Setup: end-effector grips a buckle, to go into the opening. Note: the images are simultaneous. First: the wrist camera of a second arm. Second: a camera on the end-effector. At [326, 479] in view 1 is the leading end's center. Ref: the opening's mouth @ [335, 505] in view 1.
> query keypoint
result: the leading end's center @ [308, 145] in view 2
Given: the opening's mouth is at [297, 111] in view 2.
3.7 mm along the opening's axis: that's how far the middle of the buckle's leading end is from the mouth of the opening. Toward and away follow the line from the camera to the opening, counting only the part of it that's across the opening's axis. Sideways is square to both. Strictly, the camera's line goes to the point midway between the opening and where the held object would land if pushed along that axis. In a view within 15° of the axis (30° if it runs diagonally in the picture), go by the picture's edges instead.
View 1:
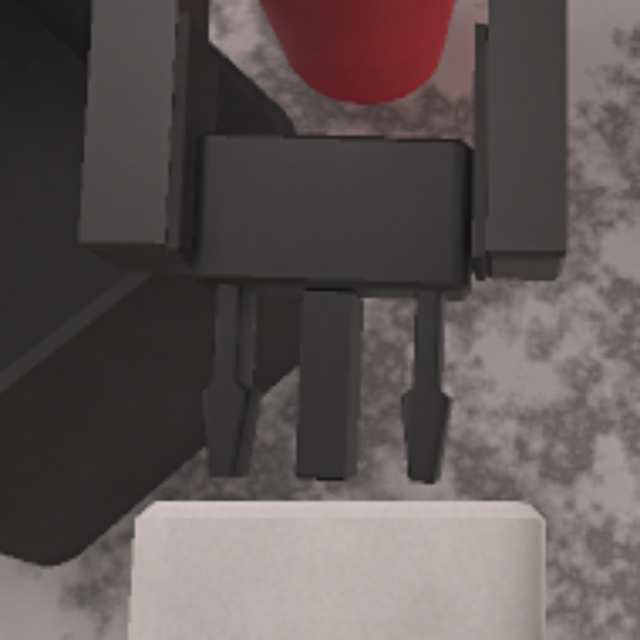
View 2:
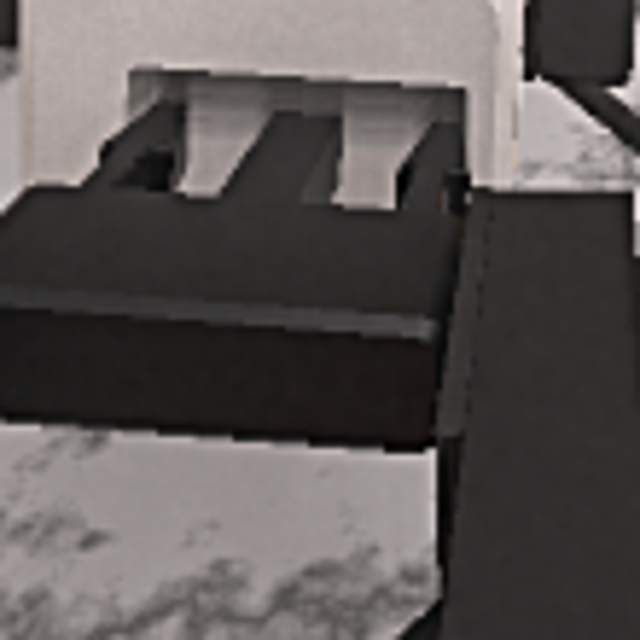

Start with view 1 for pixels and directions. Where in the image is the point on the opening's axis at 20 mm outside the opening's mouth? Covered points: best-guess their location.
[340, 363]

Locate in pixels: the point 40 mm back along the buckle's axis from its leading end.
[338, 201]

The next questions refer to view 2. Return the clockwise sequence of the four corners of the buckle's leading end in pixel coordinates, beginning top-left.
[156, 99], [465, 122], [461, 191], [153, 168]

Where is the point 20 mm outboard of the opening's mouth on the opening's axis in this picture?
[258, 199]

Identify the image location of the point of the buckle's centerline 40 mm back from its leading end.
[205, 322]

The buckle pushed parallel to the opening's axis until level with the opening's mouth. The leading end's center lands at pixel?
[314, 130]

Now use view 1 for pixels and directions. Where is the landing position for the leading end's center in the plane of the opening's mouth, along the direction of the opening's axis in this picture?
[326, 505]

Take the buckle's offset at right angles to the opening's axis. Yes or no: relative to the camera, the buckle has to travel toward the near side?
Yes

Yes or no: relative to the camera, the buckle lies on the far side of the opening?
Yes

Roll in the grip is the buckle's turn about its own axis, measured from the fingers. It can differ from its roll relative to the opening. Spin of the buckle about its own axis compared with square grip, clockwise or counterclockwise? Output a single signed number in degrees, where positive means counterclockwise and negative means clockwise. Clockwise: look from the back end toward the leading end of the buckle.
-4

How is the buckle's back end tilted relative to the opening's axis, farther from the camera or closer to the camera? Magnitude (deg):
Closer, 5 degrees

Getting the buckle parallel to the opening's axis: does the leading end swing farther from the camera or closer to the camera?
Closer
